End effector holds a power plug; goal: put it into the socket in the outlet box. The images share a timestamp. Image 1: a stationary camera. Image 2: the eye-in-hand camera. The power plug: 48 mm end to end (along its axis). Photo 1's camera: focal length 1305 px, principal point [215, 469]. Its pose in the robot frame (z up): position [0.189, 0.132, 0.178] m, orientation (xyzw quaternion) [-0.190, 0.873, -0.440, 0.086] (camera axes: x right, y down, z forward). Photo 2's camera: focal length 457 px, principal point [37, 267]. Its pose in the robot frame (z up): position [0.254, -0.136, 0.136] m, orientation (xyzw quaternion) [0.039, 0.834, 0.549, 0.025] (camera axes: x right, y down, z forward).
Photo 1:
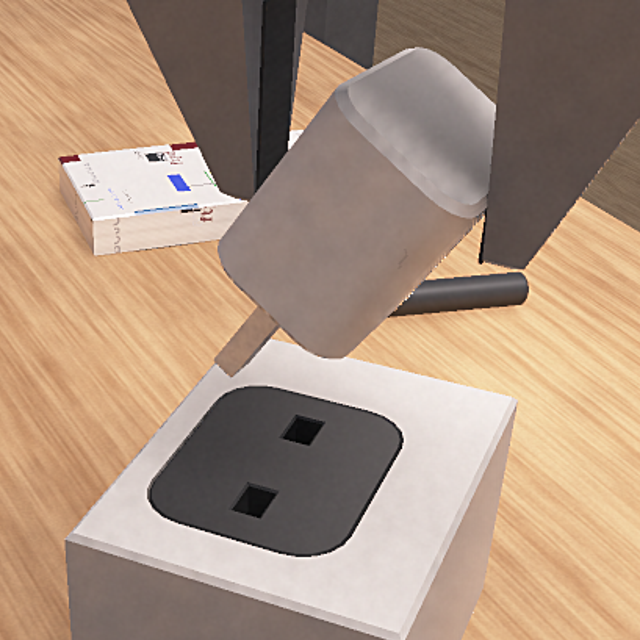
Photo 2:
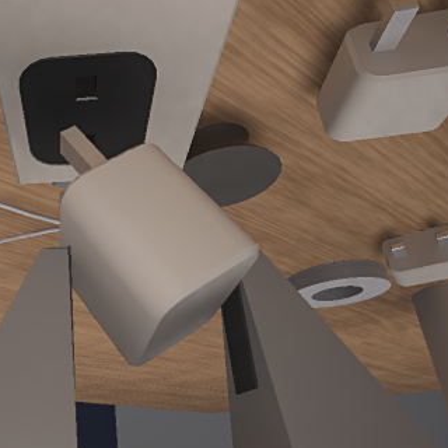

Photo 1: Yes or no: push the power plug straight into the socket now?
No. Swing the power plug's tail end 31.2 degrees left and 8.8 degrees away from the camera, pivoting on its leading end. Roll it 5.3 degrees counterclockwise, as seen from its tail end. Move the power plug 4.2 mm right and 6.6 mm towards the camera. Then push it straight in.

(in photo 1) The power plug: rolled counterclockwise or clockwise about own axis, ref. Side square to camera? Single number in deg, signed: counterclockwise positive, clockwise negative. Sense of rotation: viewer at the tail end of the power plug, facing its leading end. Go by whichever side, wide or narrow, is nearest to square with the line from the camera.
-5.6

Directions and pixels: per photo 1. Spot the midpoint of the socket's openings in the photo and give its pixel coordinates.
[279, 463]

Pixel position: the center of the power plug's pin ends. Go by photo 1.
[260, 338]

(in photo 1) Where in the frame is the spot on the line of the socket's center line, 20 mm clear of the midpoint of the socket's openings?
[285, 362]

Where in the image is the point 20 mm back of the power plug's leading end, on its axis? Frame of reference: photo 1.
[330, 255]

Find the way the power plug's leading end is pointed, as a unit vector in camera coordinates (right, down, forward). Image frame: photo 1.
[-0.52, 0.57, 0.63]

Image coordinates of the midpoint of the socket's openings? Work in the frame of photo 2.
[86, 118]

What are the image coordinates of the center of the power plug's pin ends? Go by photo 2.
[65, 169]

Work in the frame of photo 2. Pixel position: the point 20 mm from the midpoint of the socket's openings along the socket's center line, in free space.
[89, 178]

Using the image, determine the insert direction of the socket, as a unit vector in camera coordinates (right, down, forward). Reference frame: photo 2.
[0.00, -0.92, 0.39]

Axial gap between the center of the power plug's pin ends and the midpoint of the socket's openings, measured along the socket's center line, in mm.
20.4 mm

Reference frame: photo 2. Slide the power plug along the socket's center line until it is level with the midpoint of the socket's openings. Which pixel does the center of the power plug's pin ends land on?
[63, 107]

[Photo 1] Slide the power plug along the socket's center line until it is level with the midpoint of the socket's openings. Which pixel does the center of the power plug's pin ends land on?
[255, 439]
